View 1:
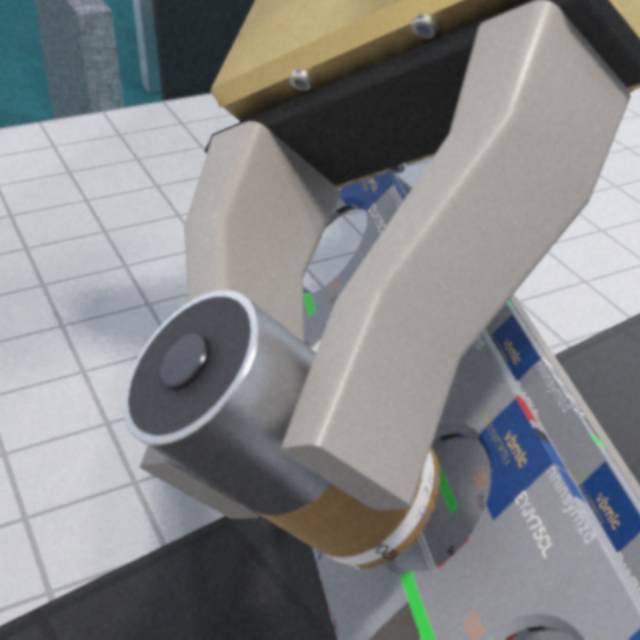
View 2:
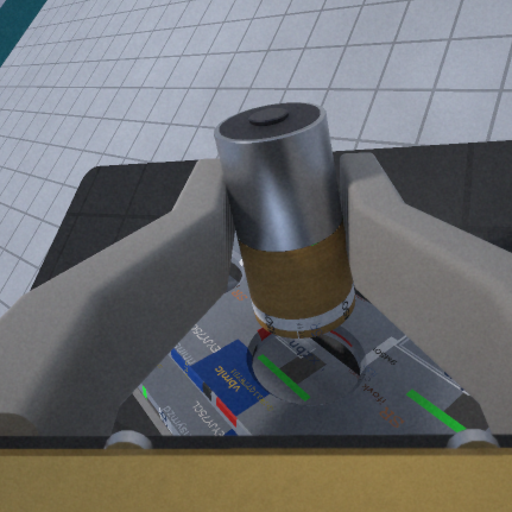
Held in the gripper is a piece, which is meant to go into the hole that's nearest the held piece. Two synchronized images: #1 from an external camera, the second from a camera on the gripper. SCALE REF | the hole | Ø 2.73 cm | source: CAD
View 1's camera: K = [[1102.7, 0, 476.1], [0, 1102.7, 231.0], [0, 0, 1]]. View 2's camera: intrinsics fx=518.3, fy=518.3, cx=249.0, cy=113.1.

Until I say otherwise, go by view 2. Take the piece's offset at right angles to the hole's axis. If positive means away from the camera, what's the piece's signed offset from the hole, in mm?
+5.2 mm
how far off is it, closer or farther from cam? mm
farther, 5.2 mm
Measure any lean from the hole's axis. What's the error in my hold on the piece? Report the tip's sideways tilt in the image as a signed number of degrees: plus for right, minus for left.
10°
